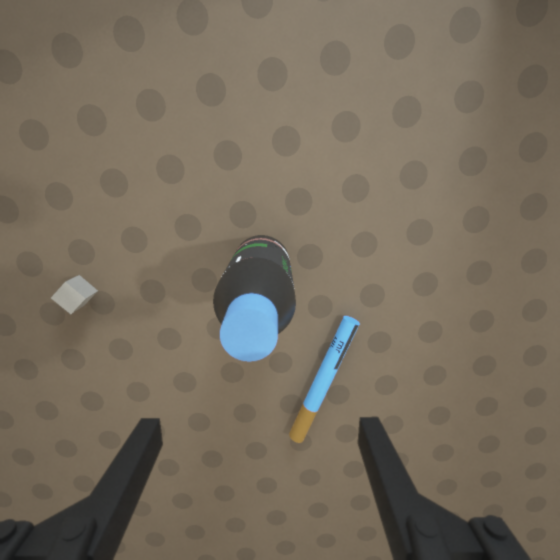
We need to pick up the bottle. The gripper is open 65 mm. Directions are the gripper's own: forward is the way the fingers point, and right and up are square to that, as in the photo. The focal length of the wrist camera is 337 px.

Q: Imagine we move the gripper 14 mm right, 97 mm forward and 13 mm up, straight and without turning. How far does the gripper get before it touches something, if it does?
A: About 73 mm

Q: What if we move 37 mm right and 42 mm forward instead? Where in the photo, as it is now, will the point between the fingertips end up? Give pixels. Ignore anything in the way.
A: [346, 364]

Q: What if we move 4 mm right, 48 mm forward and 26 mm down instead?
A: [274, 405]
